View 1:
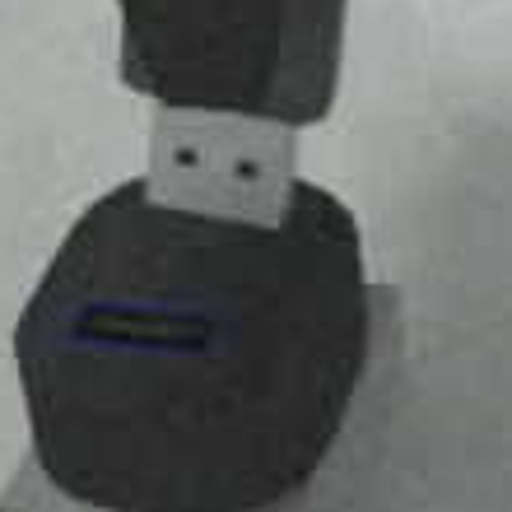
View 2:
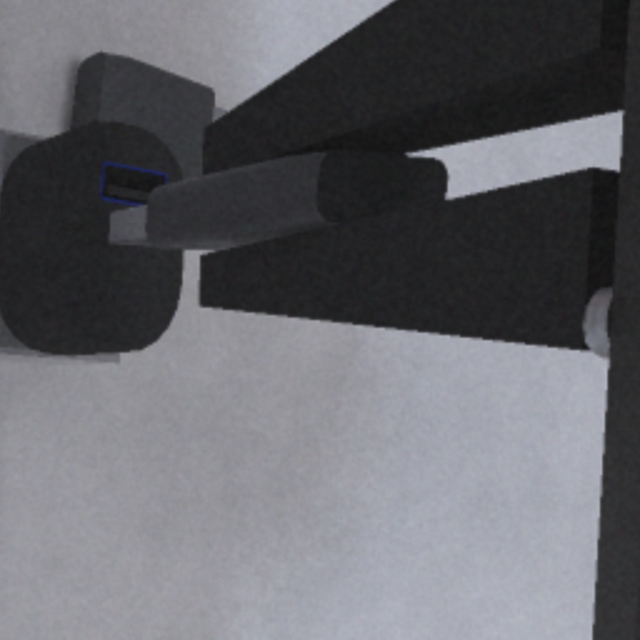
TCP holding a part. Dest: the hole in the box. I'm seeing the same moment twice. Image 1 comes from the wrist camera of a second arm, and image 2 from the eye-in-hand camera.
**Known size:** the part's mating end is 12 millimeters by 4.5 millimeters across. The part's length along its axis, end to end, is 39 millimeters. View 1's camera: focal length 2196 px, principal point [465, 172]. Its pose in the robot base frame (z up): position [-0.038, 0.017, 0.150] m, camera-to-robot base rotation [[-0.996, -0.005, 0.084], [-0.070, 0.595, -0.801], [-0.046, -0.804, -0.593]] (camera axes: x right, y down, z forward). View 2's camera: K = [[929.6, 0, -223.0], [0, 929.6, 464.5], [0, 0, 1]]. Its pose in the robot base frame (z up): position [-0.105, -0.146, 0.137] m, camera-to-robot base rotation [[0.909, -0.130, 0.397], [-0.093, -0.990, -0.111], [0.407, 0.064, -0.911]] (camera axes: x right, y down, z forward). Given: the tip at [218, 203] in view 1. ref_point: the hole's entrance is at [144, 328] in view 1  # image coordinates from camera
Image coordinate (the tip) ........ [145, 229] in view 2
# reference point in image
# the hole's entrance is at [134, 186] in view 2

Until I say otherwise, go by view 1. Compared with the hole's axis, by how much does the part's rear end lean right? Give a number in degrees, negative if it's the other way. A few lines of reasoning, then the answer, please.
Tip at [218, 203]
10 mm back along its center line: [226, 107]
If it were straight, that would be at [205, 109]
The difference has a component of 21.5 px right
At about 11.91 px/mm, that's 21.5 / 11.91 = 1.8 mm
Its rear end leans asin(1.8 / 10) = 10° that way, so its tip points left
Answer: 10
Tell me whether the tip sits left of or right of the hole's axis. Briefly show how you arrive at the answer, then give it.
Tip at [218, 203], hole at [144, 328]
Gap along the axis ≈ 7.8 mm
Pushed straight in, it lands at [228, 273]
Its miss has a component of 92.1 px right
Scale that way ≈ 11.48 px/mm
Offset = 92.1 / 11.48 = 8.0 mm
Answer: Right
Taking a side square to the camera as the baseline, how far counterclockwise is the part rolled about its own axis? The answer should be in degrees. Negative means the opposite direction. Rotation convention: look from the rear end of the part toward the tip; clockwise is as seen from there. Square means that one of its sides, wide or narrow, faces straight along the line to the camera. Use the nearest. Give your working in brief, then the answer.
Across its tip, its midline runs from [152, 190] to [285, 217]
Square to the camera, that would run from [149, 198] to [287, 209]
So it's rolled about 12° clockwise
Answer: -12
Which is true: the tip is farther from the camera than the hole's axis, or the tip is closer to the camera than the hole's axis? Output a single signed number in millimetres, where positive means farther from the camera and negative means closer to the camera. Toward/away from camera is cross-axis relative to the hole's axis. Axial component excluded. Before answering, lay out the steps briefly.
View 1: tip at [218, 203], hole at [144, 328]
View 2: tip at [145, 229], hole at [134, 186]
Let g be the gap along the axis, d the offset away from view 1's camera, and s the offset to the right in view 1
s ≈ 8.0 mm
In view 1 it looks 9.5 mm out along the axis: 0.77 g + 0.63 d - 0.02 s = 9.5
In view 2 it looks 6.3 mm across the axis (down is positive): 1.0 d + 0.08 s = 6.3
Solving: g = 7.9 mm, d = 5.7 mm
Answer: 5.7
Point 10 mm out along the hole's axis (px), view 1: [128, 237]
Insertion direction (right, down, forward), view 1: [0.05, 0.80, 0.59]
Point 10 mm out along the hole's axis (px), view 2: [187, 171]
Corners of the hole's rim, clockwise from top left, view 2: [104, 163], [166, 175], [164, 208], [102, 197]
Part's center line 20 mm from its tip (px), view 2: [248, 212]
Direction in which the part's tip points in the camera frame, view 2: [-0.25, -0.14, 0.96]
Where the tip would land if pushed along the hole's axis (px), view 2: [105, 238]
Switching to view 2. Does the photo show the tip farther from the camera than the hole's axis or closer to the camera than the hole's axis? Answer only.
Closer
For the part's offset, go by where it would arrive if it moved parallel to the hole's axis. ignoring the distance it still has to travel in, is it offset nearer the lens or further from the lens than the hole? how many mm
nearer the lens, 7.4 mm
